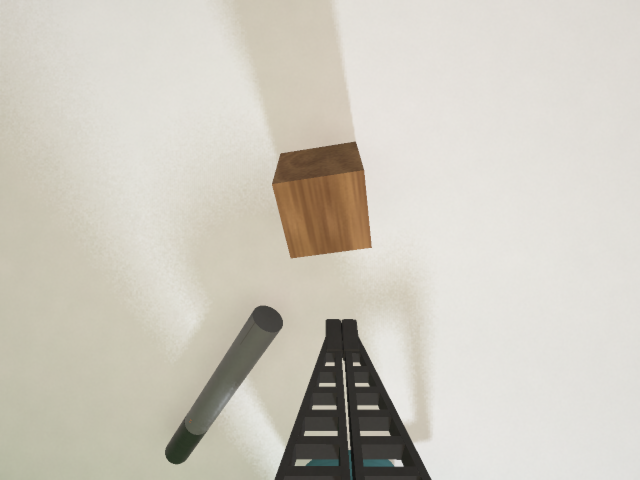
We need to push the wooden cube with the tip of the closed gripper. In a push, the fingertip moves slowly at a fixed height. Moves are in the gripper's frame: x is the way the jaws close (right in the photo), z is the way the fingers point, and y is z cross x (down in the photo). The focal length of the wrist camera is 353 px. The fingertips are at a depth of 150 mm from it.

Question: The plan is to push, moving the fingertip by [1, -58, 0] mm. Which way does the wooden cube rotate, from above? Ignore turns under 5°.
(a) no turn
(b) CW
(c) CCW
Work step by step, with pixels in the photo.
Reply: The push goes from [340, 324] to [352, 202].
In the photo, it goes mostly up.
The center of mass is at [324, 198]. Projected to the push's height, it's at [324, 209].
The push's line passes right of the center of mass.
Pushing up, right of the center of mass, turns it counterclockwise.
Answer: c
